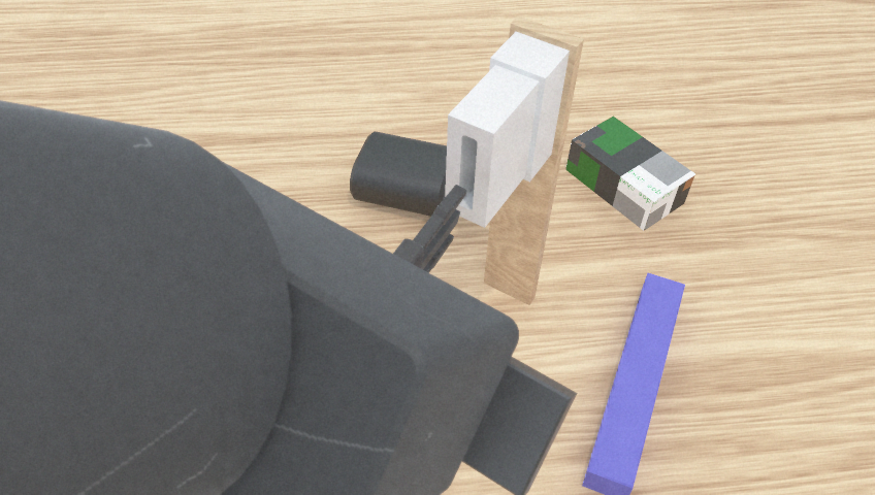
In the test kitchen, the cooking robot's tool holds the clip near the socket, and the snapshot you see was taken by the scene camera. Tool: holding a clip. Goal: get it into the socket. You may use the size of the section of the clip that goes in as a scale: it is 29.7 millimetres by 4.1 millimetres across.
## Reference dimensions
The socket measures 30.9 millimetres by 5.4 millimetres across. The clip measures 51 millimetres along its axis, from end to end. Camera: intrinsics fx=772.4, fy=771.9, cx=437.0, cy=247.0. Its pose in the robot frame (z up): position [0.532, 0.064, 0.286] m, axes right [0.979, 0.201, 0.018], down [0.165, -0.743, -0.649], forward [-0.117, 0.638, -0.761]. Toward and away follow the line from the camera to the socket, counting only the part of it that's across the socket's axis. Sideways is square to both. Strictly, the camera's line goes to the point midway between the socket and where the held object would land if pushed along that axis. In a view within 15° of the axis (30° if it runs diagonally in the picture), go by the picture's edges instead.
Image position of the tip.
[454, 213]
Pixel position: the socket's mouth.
[467, 174]
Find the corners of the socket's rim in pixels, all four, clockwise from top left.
[462, 134], [477, 140], [472, 211], [458, 204]
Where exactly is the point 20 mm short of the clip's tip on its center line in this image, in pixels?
[423, 254]
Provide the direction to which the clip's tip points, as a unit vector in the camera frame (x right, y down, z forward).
[0.49, -0.66, 0.57]
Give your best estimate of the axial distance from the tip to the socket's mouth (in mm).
8 mm
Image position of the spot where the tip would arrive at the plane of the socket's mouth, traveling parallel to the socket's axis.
[465, 199]
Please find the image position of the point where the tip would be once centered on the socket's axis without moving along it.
[455, 188]
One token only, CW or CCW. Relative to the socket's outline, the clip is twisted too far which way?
CW
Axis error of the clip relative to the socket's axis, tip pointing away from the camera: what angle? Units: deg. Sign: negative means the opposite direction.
1
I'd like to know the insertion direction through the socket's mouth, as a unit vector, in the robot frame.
[0.34, 0.94, 0.00]
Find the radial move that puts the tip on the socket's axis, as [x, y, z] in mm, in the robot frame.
[-0.1, 0.0, 11.4]
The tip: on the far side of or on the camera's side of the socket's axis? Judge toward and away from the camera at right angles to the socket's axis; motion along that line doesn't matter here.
Far side
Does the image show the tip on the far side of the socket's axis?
Yes
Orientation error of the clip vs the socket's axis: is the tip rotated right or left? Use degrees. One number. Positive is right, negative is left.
-2
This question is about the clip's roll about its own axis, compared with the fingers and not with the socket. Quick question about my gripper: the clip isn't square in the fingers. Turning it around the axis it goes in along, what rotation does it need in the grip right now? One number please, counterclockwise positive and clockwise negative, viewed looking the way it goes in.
9°
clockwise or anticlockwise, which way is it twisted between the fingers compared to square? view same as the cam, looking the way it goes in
clockwise
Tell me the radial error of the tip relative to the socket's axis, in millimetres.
11 mm
